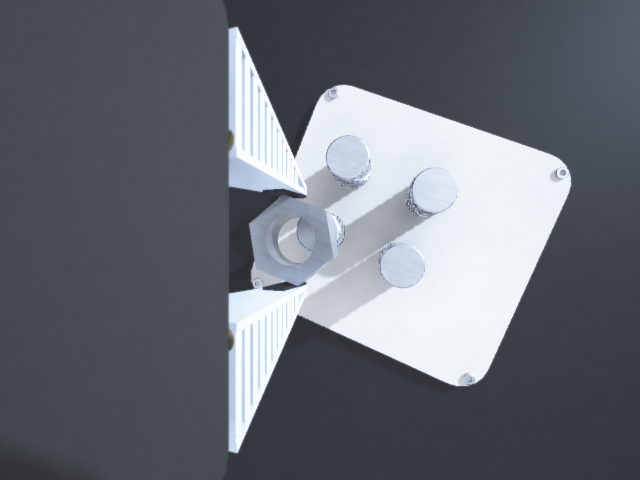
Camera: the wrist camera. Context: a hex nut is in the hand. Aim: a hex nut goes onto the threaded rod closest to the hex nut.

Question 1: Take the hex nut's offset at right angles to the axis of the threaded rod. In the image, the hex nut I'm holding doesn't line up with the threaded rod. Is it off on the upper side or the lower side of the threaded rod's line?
lower

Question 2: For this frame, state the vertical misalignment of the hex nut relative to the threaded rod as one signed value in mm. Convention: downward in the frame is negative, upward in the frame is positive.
-3 mm

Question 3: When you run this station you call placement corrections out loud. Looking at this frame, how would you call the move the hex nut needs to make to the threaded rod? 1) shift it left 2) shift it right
2

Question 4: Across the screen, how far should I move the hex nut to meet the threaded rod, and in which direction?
6 mm to the right
